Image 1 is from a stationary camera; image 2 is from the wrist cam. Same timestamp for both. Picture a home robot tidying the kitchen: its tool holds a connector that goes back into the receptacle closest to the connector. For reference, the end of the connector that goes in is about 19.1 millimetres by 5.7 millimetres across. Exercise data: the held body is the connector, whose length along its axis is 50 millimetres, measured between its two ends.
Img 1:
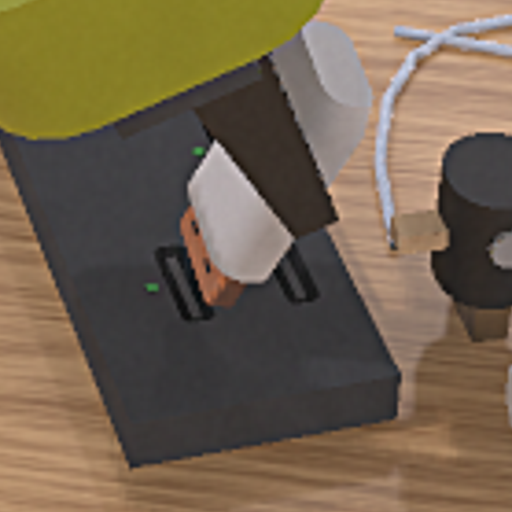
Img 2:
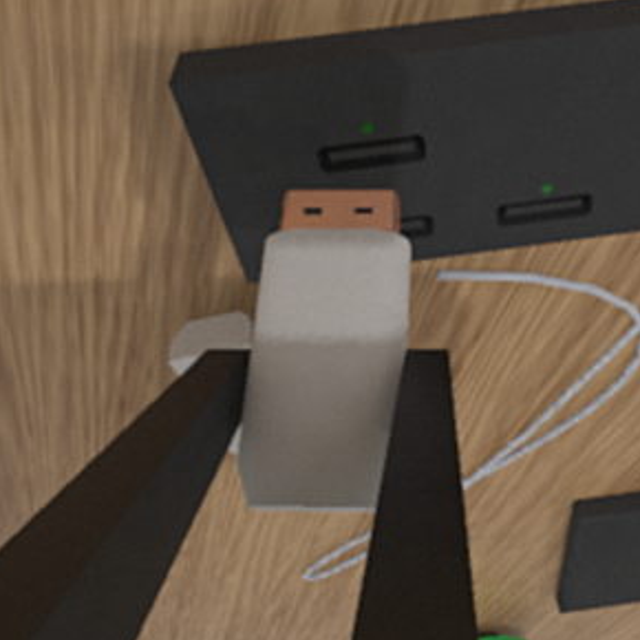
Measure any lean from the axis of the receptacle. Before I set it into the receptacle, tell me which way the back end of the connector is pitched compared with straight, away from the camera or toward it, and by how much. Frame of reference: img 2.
Away from the camera by 22°
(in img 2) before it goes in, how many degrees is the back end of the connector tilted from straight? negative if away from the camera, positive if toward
-22°
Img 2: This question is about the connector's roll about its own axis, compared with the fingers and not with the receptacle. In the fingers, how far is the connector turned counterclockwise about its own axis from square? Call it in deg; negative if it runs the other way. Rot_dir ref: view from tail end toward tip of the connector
0
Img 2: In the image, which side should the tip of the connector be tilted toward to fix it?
Left
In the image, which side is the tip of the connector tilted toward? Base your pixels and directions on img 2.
Right
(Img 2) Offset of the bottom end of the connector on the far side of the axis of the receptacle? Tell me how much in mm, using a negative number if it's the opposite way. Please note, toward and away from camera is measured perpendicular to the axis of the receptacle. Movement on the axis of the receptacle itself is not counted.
2.4
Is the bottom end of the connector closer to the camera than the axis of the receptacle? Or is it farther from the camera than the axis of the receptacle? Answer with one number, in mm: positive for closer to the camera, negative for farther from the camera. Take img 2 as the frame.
-2.4
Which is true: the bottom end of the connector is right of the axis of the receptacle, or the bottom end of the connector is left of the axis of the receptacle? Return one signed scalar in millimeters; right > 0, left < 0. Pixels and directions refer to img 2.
-5.4
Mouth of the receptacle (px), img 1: (184, 283)
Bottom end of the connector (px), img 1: (205, 263)
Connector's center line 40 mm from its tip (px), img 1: (310, 104)
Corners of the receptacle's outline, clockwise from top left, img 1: (151, 249), (183, 243), (217, 318), (184, 324)
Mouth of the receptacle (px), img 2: (372, 154)
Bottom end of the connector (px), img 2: (342, 198)
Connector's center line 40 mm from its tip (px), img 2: (322, 438)
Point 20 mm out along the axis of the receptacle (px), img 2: (377, 227)
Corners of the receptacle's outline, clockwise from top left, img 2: (315, 147), (424, 133), (427, 160), (321, 174)
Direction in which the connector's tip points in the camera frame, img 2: [0.01, -0.91, 0.42]
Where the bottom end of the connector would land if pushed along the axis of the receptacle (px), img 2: (342, 166)
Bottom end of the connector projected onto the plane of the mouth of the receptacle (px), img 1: (203, 303)
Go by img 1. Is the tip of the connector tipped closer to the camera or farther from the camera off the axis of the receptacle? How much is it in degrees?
Farther, 1°
